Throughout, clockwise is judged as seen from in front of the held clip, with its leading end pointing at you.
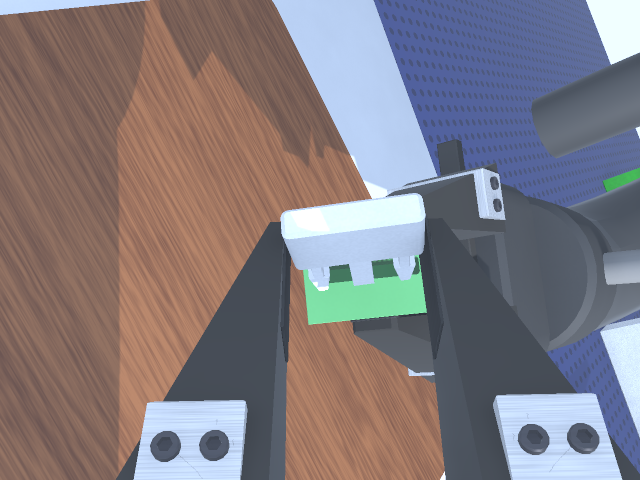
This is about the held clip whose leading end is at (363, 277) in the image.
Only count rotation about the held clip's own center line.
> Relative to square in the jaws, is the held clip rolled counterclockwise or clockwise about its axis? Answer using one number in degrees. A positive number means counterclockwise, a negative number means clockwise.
-4
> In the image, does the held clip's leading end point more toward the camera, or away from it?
away
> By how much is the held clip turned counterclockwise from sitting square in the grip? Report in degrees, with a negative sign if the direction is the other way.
-4
